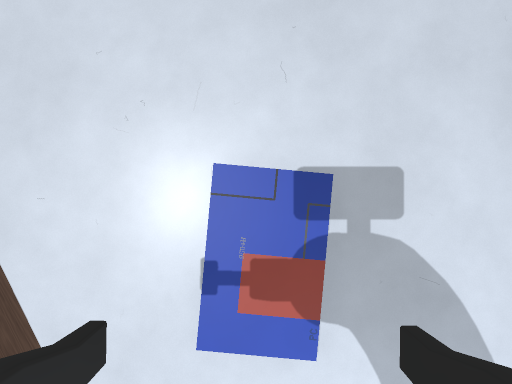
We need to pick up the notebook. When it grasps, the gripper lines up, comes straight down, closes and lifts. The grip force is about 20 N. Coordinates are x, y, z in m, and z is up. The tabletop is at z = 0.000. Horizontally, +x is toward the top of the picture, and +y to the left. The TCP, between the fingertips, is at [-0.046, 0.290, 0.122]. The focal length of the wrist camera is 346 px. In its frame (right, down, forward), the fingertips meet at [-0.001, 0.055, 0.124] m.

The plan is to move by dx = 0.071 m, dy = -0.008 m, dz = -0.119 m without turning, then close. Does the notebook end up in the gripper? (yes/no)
yes

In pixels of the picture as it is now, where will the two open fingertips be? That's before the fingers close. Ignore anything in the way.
[191, 169] and [340, 171]

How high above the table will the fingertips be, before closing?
0.003 m
